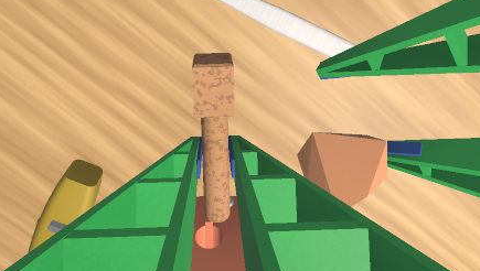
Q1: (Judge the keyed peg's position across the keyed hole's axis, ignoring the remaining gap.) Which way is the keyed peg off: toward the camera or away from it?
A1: Away from the camera, 5.9 mm.
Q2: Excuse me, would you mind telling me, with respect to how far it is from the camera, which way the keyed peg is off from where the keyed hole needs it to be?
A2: Too far from the camera
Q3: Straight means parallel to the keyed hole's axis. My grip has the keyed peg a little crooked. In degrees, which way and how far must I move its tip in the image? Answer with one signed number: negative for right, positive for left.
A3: 1.6°
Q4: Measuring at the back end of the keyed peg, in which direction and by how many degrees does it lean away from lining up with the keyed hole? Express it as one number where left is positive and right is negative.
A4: +1.6°
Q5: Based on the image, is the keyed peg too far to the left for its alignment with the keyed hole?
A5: No
